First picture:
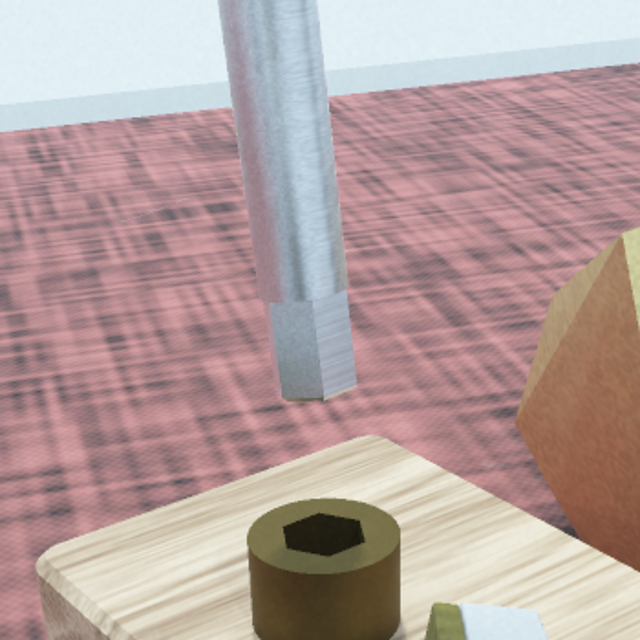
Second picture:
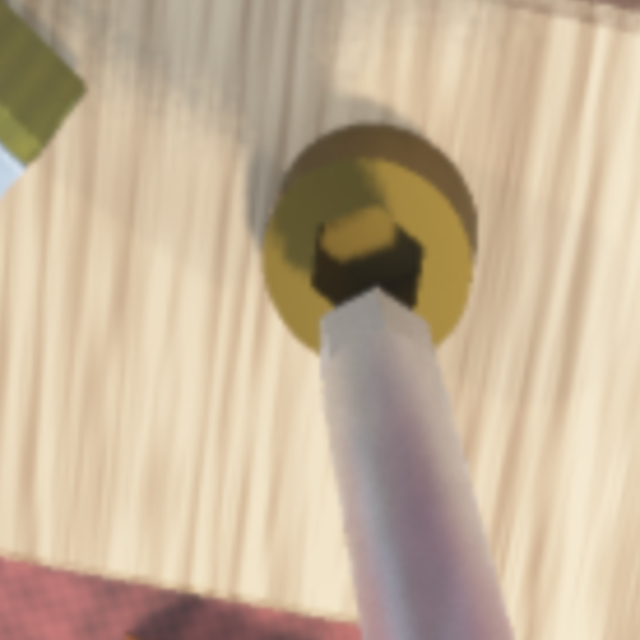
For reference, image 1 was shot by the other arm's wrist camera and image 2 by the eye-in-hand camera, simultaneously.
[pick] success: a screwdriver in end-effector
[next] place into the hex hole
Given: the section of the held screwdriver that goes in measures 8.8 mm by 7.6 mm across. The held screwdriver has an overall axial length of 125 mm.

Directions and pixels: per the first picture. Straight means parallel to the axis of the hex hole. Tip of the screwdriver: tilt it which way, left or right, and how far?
5° to the left
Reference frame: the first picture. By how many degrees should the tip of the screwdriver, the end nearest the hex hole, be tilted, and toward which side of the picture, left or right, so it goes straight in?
5° to the left
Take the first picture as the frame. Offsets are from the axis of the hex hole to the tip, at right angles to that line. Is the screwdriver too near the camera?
No
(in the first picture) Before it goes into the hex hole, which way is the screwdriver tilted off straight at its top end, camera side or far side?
Far side
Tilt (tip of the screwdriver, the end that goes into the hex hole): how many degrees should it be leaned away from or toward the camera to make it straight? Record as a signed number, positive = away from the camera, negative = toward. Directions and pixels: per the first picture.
7°
